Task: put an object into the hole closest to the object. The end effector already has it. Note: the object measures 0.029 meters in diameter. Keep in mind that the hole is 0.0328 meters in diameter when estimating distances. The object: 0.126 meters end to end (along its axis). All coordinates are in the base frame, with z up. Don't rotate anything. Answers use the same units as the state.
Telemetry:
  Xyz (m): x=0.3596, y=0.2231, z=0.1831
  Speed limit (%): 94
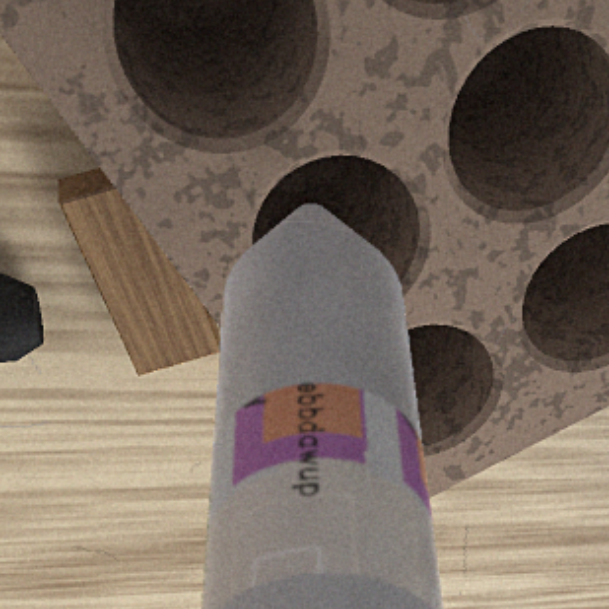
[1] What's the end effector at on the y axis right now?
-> 0.2231

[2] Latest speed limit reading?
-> 94%

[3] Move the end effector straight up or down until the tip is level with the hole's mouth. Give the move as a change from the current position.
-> x=0.0000, y=0.0000, z=-0.0088

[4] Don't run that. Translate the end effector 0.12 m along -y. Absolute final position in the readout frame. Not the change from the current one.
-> x=0.3596, y=0.1031, z=0.1831
